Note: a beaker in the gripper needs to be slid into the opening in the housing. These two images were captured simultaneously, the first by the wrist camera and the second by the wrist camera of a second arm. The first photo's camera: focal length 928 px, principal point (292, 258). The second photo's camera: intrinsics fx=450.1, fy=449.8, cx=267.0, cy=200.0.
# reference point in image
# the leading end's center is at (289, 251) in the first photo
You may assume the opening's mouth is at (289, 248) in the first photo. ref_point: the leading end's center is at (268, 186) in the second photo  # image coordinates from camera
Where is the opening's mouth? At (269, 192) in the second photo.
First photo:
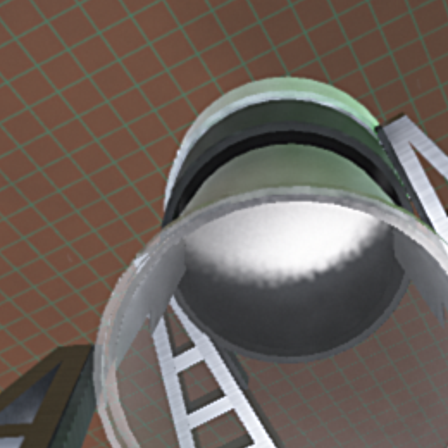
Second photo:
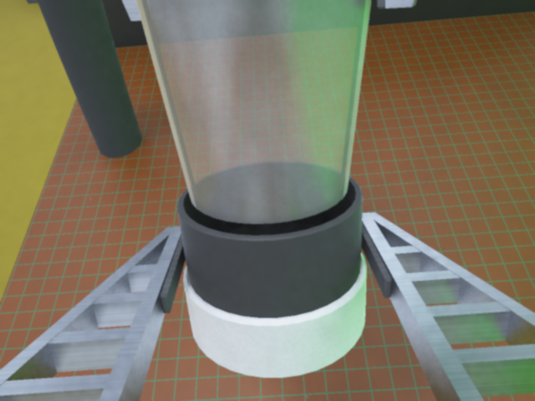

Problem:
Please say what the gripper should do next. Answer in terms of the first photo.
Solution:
It's lined up and straight, so slide it straight in.
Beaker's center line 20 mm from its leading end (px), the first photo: (292, 294)
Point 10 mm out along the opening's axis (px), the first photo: (290, 268)
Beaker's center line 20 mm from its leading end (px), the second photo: (262, 108)
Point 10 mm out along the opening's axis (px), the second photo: (266, 155)
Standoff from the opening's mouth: 1.7 mm
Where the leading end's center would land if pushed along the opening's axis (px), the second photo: (269, 192)
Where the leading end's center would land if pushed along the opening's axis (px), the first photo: (289, 248)
